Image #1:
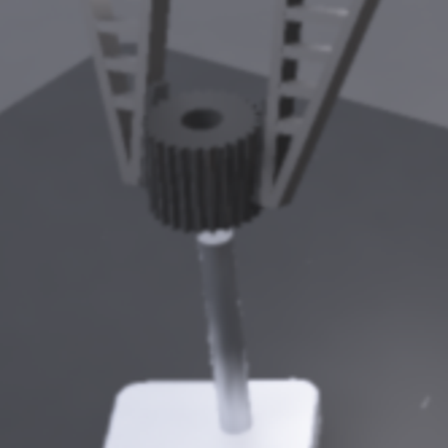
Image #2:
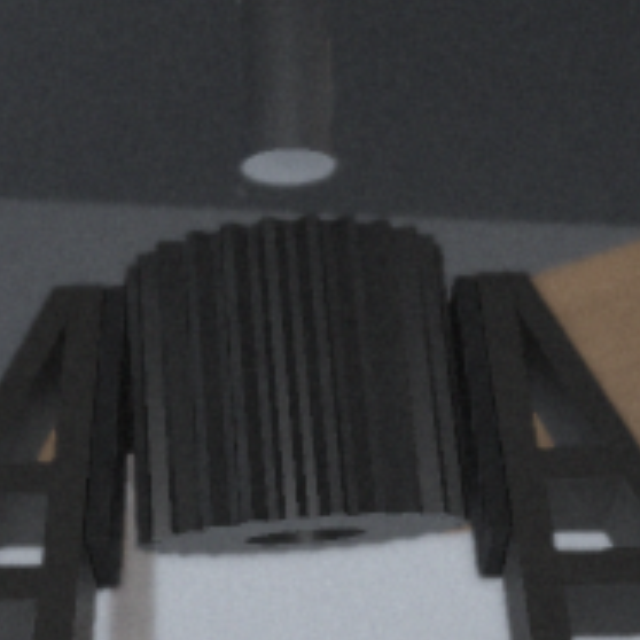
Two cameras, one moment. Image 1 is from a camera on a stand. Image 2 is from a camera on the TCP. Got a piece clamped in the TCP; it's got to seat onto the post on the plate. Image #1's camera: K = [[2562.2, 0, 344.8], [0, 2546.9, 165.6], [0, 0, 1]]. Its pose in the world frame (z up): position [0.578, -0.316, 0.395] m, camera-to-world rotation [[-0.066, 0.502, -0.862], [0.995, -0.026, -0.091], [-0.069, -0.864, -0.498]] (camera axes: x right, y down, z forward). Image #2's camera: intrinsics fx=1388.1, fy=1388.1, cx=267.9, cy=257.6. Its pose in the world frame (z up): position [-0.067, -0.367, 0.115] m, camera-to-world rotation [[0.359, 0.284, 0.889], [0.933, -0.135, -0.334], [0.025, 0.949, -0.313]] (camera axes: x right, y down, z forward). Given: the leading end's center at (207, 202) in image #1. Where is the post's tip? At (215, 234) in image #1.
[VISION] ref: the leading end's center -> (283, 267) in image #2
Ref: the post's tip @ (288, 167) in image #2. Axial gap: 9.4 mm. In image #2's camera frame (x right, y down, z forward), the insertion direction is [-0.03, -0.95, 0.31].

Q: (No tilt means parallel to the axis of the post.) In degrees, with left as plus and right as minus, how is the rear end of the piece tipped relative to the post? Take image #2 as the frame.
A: -3°
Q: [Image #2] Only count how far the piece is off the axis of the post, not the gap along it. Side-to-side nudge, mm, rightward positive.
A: 0.8 mm
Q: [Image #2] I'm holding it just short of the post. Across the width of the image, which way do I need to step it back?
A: To the right.
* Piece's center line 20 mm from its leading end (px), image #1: (202, 133)
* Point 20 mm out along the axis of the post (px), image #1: (207, 165)
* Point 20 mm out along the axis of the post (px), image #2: (295, 380)
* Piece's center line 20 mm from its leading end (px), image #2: (301, 489)
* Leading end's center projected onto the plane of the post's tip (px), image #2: (280, 169)
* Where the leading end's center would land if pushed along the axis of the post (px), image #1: (211, 235)
